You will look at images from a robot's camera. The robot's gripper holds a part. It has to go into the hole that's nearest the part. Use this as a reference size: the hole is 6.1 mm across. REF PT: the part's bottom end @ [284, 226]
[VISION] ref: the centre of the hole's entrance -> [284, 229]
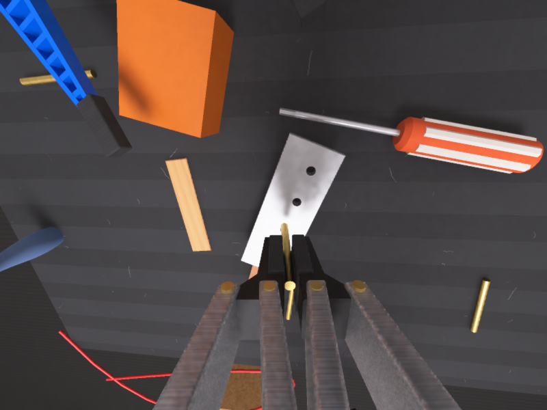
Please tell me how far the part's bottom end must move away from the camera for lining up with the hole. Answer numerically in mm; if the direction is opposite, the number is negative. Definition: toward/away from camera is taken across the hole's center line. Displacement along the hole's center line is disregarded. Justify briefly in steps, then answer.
Tip at [284, 226], hole at [284, 229]
Gap along the axis ≈ 8.4 mm
Pushed straight in, it lands at [285, 220]
Its miss has a component of 9.3 px nearer to the camera
Scale that way ≈ 1.26 px/mm
Offset = 9.3 / 1.26 = 7.4 mm
Answer: +7.4
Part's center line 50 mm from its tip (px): [289, 277]
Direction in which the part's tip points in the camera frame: [0.00, -0.38, 0.93]
